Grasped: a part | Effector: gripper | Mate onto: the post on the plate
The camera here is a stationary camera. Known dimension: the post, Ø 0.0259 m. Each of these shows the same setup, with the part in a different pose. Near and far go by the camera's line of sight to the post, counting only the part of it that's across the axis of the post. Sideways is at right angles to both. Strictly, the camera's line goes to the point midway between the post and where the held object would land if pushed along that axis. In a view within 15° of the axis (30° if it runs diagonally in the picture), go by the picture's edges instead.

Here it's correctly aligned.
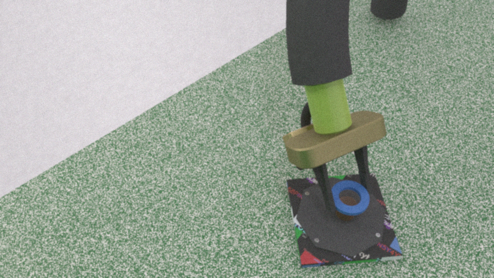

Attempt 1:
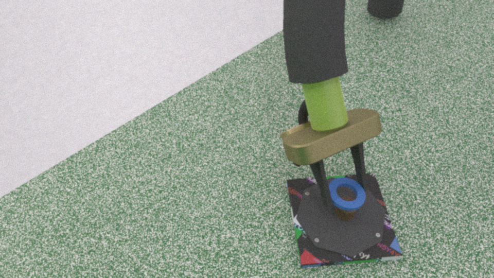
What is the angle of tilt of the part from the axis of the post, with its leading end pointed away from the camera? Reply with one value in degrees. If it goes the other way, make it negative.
-6
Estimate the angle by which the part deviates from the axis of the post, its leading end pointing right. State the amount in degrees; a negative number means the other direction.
-6
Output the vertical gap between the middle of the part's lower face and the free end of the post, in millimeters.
7 mm

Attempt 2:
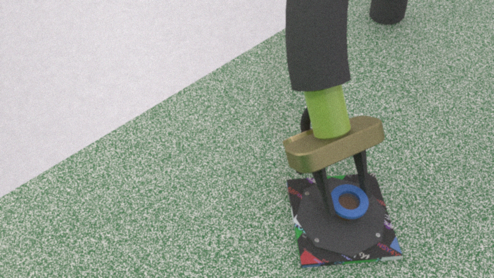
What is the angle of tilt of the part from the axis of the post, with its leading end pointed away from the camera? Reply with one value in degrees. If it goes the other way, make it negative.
0
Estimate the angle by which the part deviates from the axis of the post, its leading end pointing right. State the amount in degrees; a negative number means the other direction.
0
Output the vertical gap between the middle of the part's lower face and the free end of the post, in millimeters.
3 mm

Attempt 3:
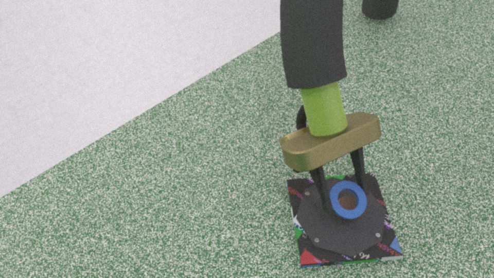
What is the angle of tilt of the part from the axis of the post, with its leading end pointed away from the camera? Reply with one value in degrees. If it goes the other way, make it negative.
13
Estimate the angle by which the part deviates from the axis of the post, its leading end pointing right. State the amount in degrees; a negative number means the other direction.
-16
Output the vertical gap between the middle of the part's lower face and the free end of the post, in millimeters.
10 mm

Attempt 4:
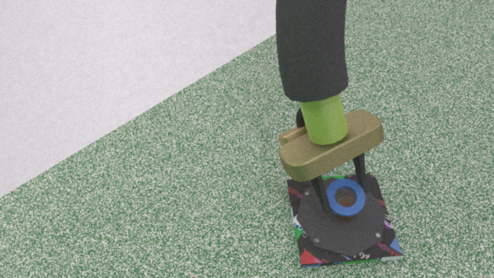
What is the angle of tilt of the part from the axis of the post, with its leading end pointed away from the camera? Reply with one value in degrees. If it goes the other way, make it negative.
13
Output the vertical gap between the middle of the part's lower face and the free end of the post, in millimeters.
13 mm

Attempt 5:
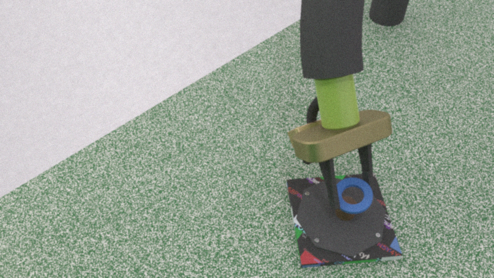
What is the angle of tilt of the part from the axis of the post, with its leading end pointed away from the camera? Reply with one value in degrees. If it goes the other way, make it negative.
9
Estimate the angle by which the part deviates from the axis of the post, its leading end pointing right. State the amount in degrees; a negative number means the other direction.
8
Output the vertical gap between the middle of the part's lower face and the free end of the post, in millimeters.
14 mm

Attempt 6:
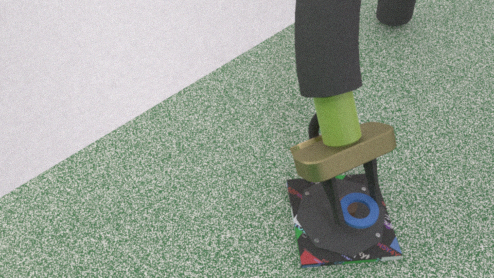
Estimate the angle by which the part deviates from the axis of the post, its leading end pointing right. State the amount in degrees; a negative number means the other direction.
5
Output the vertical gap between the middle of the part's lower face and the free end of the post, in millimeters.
10 mm
